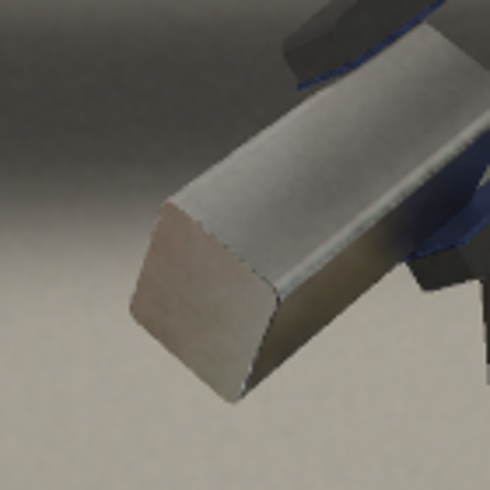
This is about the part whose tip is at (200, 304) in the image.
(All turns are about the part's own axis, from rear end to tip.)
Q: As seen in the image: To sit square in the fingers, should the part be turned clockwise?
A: yes

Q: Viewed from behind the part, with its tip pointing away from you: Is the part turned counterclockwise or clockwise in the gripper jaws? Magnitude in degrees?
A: clockwise, 31 degrees

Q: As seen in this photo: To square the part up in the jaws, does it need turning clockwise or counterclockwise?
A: clockwise

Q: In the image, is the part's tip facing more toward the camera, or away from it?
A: toward
